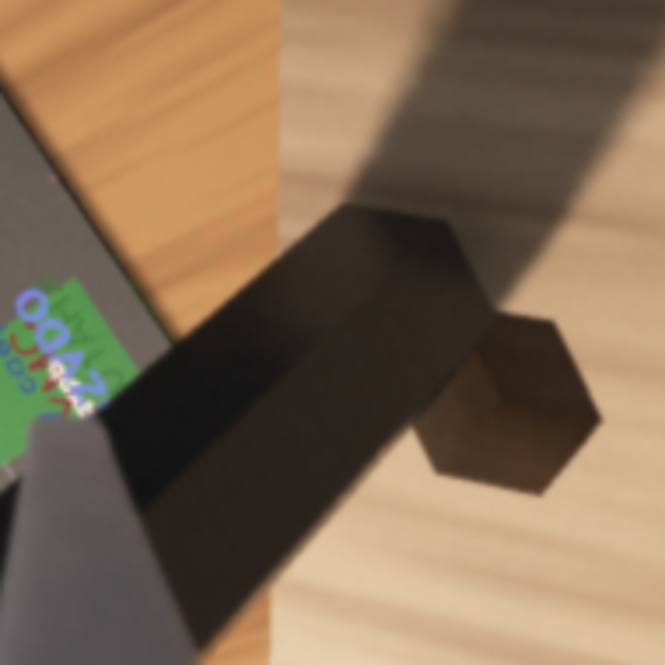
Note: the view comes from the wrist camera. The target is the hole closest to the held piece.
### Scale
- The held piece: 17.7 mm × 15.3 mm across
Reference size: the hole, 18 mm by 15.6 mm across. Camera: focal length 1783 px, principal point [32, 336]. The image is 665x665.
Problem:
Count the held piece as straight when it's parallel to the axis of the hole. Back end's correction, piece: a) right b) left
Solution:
a
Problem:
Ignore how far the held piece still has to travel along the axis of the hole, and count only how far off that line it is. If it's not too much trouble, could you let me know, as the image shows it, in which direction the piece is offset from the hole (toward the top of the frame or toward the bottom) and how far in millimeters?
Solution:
Toward the top of the frame, 8 mm
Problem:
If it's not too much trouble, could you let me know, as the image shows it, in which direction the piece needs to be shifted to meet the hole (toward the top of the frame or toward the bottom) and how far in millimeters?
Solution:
Toward the bottom of the frame, 8 mm
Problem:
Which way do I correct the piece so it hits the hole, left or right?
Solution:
right
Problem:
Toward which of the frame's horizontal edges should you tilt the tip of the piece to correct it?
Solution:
Toward the bottom edge
